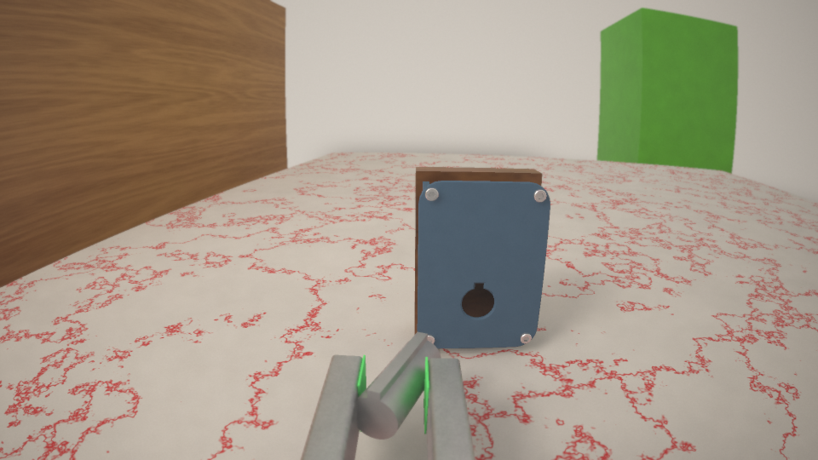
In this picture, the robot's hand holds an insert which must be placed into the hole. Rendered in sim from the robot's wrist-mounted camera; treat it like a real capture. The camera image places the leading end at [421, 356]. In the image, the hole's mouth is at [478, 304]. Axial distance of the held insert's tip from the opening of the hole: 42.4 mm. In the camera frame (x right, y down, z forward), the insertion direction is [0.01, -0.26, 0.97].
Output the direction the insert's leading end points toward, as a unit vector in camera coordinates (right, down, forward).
[0.35, -0.18, 0.92]
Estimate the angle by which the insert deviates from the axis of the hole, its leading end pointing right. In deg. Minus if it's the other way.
19.1
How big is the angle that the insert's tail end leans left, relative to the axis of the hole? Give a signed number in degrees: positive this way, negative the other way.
19.1
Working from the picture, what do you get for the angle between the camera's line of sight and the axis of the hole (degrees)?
27.0
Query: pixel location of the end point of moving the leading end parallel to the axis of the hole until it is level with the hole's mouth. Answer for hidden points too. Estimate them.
[420, 306]
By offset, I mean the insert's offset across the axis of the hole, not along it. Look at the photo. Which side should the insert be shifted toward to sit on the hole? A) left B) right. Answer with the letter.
B
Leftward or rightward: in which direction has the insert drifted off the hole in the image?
Leftward
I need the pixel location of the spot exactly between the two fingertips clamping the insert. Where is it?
[395, 379]
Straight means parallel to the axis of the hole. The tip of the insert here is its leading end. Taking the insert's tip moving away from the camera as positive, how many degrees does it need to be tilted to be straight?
-7.4°
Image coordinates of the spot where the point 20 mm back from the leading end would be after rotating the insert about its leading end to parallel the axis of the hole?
[422, 389]
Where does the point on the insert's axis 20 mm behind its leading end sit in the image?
[400, 383]
